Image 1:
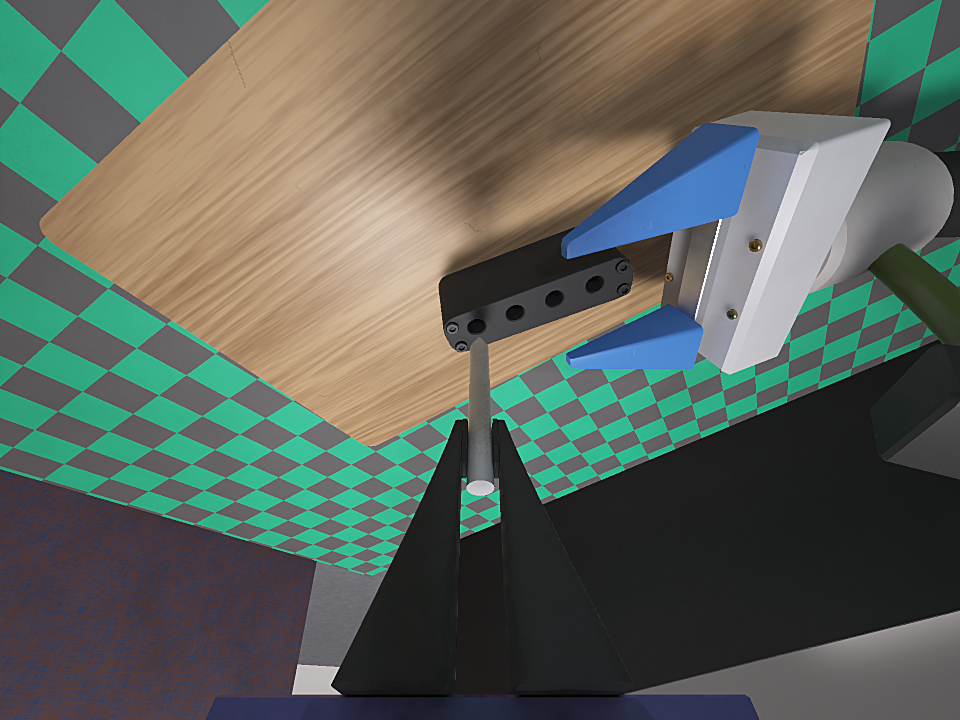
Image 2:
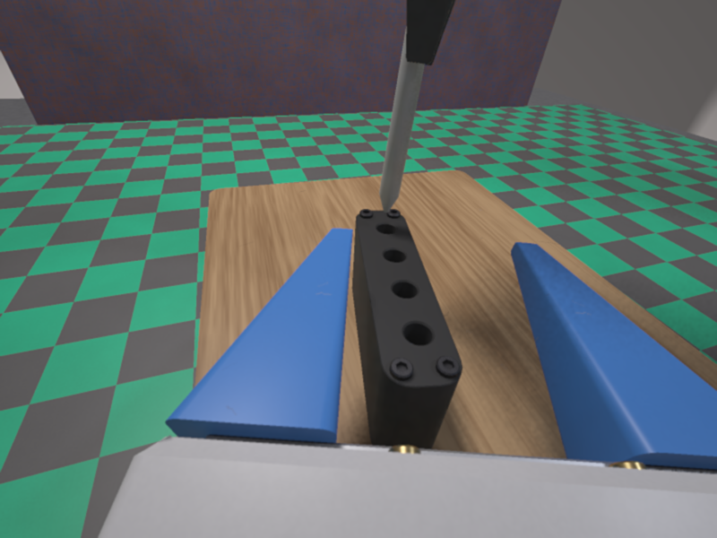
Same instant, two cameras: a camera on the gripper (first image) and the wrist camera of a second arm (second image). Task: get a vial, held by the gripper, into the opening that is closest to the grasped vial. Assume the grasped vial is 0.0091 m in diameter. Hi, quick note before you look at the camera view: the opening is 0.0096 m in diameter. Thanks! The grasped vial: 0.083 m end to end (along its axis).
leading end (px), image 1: (479, 338)
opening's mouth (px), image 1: (476, 327)
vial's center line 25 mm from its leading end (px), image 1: (479, 370)
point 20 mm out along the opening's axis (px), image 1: (482, 351)
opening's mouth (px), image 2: (386, 228)
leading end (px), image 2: (385, 211)
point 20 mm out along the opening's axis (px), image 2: (391, 189)
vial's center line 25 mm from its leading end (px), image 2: (395, 156)
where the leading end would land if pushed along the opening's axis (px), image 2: (384, 227)
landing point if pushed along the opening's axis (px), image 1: (476, 329)
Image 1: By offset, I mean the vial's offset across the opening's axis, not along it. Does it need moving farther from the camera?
No.
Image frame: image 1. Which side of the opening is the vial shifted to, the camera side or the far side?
The far side, 1.2 mm.
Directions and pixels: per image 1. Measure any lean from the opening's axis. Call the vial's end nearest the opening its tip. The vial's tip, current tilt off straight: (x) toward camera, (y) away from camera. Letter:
y
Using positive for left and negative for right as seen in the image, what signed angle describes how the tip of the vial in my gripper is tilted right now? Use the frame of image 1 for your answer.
-8°
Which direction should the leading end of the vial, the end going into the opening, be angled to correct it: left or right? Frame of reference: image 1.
left
